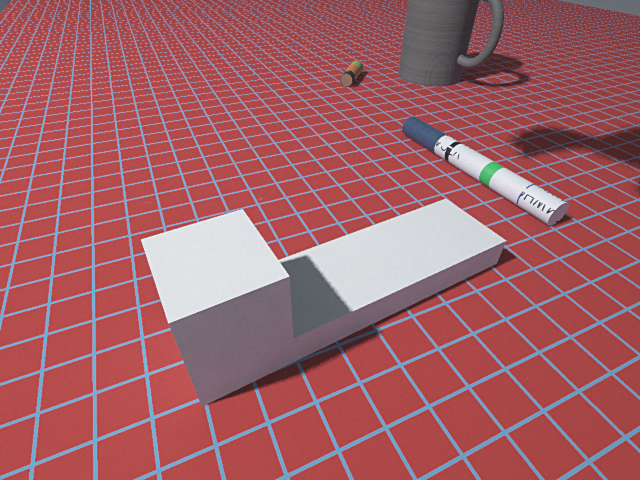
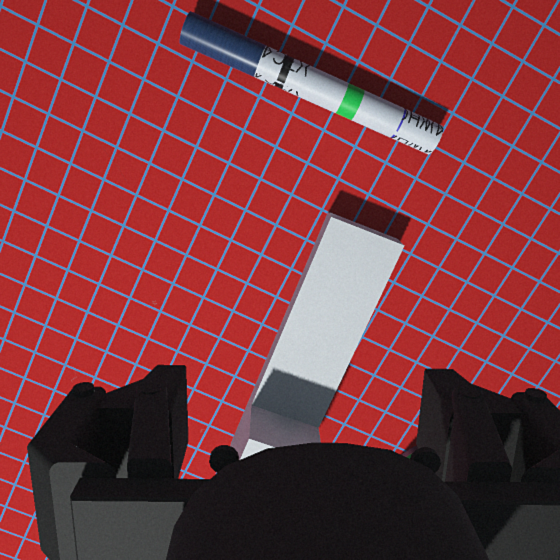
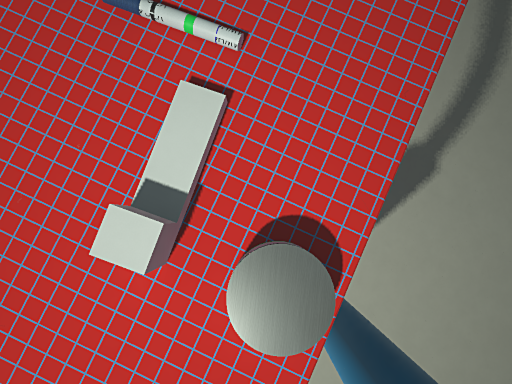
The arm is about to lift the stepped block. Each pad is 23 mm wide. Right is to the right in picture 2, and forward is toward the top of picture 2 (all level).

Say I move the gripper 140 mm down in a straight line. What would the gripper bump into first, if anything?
Nothing
